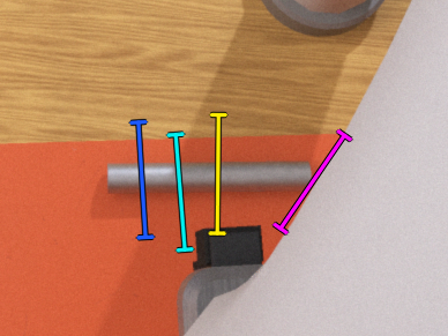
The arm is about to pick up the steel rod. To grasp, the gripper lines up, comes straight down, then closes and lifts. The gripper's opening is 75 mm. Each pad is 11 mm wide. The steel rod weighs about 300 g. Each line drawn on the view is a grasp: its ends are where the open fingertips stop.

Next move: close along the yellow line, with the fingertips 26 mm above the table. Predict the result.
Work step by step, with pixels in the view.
Open fingertips: [217, 233] and [218, 114]
Way in: clear.
Between the pads: nothing. They close 7 mm short of it.
Answer: The fingers miss it, and close on air.
